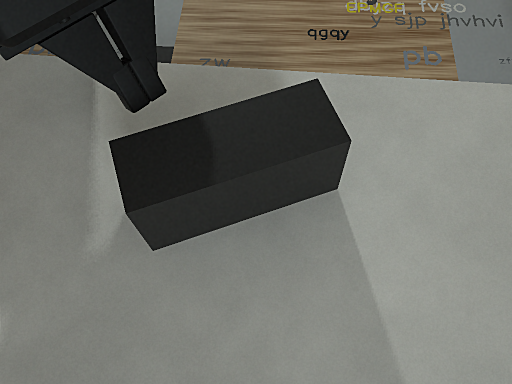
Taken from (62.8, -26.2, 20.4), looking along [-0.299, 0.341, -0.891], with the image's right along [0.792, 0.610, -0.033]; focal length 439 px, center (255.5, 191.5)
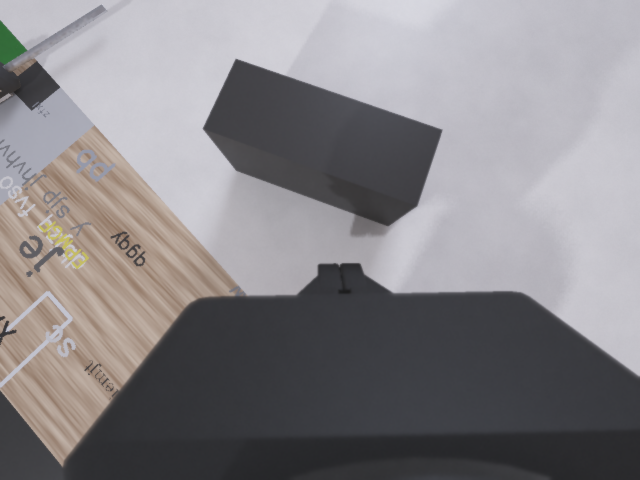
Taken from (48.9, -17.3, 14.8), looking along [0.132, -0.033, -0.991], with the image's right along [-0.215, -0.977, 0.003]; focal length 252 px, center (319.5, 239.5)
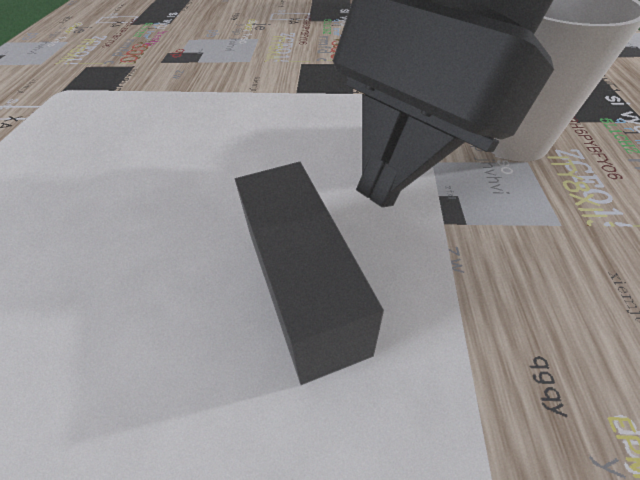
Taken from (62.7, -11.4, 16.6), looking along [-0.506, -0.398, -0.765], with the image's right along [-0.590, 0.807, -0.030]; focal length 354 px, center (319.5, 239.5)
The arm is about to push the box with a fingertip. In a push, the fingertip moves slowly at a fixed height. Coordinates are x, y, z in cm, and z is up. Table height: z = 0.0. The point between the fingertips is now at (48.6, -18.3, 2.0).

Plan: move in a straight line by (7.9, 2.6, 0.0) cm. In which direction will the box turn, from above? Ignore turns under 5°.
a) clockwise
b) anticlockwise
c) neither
a

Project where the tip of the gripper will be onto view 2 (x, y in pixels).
(260, 140)

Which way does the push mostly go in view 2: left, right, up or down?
up

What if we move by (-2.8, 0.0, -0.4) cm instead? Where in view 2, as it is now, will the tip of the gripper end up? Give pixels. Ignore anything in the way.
(350, 330)

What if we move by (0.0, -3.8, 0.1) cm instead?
(412, 258)

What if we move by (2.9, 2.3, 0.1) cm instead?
(282, 228)

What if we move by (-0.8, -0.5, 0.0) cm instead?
(352, 287)
